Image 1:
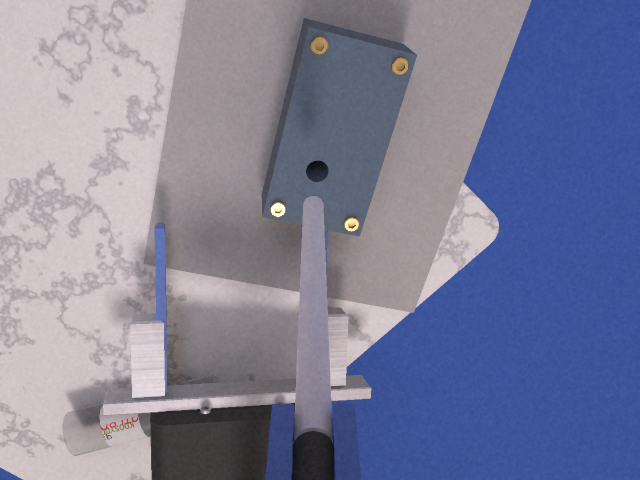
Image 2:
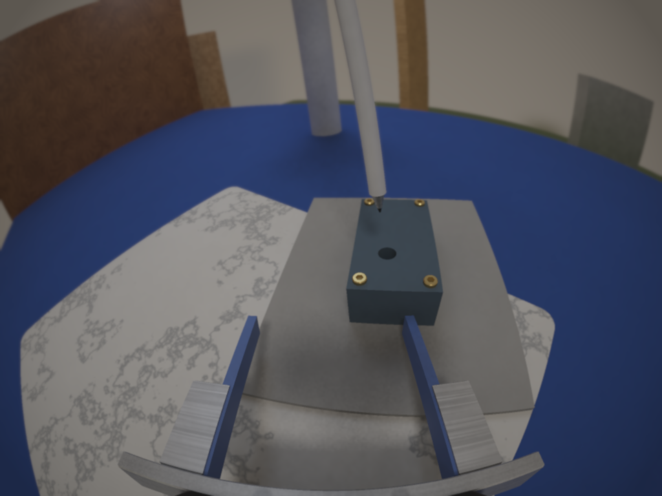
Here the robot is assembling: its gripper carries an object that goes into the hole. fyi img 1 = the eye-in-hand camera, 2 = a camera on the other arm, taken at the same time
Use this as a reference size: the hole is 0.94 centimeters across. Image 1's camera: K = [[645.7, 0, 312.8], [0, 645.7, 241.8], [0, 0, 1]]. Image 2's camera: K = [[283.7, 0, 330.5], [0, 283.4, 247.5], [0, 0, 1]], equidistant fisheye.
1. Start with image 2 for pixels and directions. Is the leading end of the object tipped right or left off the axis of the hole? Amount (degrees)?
5.2° right
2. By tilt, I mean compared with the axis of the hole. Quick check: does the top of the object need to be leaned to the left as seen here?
No.
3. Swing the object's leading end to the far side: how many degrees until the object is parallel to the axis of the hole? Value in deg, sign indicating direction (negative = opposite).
1.1
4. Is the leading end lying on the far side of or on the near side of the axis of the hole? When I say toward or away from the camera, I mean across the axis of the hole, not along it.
near side
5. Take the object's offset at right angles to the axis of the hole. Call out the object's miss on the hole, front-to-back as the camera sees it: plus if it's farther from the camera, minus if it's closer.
-1.5 mm
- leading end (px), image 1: (313, 196)
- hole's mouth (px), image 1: (317, 171)
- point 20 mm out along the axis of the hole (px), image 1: (322, 189)
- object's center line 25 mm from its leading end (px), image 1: (313, 221)
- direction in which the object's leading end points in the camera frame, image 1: [0.00, -0.41, 0.91]
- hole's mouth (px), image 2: (387, 253)
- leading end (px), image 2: (380, 212)
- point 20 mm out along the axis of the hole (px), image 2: (387, 220)
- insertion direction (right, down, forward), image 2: [0.11, 0.77, 0.63]
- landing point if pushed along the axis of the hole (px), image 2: (380, 255)
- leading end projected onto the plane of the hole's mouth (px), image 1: (308, 172)
